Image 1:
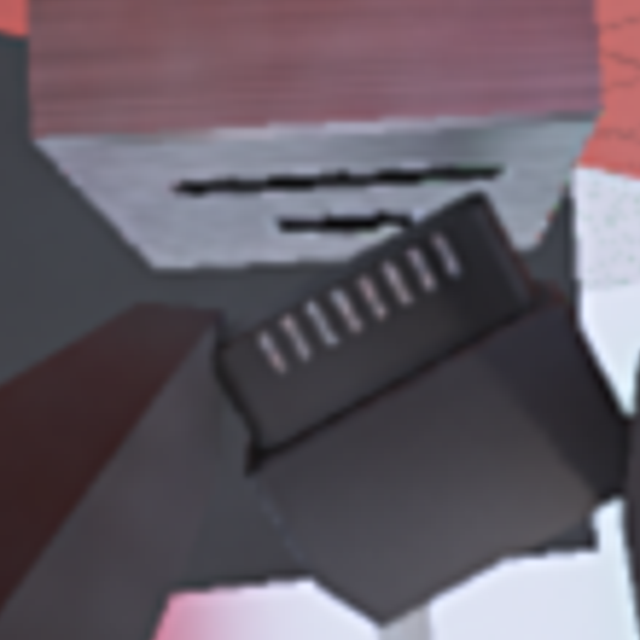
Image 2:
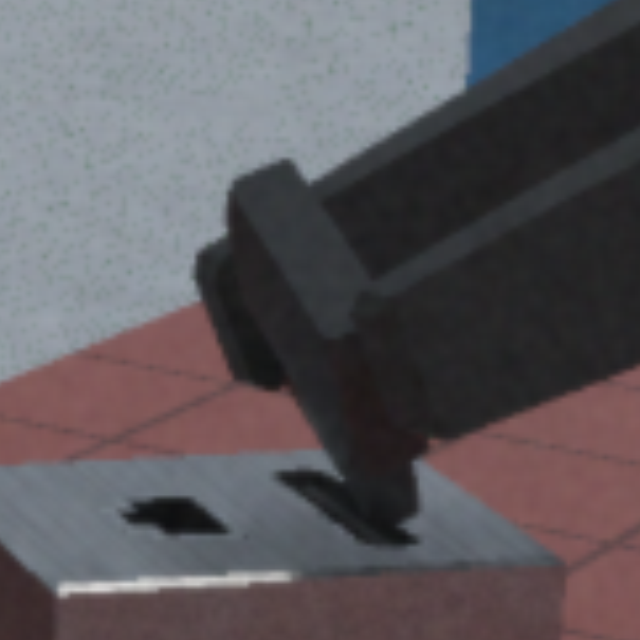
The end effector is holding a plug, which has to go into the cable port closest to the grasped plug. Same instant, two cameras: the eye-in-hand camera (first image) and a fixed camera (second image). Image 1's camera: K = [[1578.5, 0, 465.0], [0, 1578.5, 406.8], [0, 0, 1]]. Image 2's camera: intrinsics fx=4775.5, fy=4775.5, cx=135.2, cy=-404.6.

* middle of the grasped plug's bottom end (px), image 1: (342, 269)
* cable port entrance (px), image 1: (338, 180)
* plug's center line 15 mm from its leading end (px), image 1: (430, 424)
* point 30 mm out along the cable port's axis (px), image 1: (360, 559)
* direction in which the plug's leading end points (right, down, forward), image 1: [-0.46, -0.82, -0.35]
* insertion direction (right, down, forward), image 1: [-0.06, -1.00, 0.07]
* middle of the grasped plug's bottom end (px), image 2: (348, 437)
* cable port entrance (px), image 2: (345, 507)
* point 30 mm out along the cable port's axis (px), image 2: (363, 213)
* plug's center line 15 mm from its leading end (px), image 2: (326, 335)
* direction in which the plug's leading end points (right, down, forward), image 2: [0.17, 0.77, 0.61]
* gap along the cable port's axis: 7.2 mm
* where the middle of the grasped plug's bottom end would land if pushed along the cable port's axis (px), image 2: (344, 507)
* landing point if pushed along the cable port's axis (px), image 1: (336, 180)
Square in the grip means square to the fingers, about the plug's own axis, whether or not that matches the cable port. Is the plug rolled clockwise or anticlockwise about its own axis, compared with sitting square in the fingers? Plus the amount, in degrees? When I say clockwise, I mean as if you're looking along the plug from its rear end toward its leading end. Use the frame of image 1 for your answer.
clockwise, 10.9°
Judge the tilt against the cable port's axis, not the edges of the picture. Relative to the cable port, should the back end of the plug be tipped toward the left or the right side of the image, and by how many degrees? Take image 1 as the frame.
Toward the left side, 25.5 degrees
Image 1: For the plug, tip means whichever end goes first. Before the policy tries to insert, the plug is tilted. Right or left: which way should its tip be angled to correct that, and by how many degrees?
Right, 25.5 degrees
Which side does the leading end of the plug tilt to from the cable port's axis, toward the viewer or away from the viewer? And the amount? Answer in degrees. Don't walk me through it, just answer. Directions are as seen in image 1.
toward, 24.7°
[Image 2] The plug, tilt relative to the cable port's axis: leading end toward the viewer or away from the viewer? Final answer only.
away
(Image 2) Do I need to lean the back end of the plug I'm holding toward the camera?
No.
